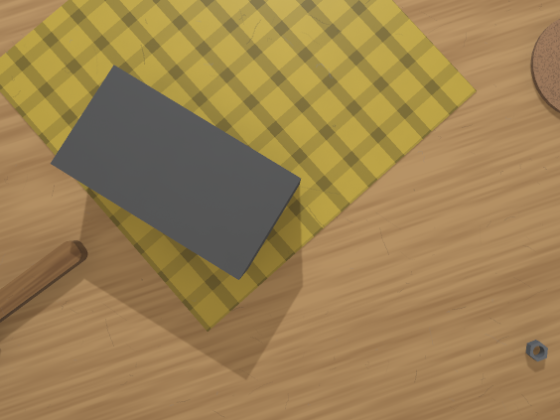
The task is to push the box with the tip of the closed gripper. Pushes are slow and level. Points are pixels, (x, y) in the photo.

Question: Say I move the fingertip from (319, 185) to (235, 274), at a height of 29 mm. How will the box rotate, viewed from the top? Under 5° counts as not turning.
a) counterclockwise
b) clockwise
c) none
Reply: b
